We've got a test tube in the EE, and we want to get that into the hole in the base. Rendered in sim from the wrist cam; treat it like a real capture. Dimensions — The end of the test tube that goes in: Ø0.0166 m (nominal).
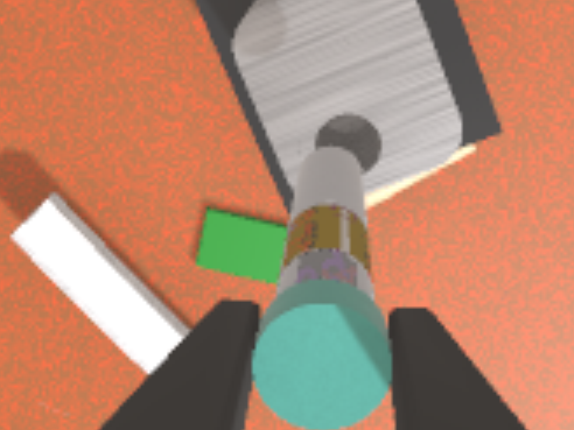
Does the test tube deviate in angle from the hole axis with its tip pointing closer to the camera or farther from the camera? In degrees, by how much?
Farther, 4°
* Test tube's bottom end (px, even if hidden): (330, 176)
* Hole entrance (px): (348, 146)
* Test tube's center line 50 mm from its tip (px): (328, 231)
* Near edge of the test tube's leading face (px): (330, 148)
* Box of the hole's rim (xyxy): [314, 114, 381, 178]
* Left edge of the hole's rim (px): (314, 146)
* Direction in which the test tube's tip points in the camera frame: [-0.09, -0.29, 0.95]
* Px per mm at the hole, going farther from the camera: 3.4
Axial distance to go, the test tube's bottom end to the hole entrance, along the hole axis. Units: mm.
Hard to tell at this size: about 26 to 55 mm. A closer look would help.
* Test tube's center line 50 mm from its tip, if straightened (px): (329, 246)
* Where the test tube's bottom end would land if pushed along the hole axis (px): (331, 146)
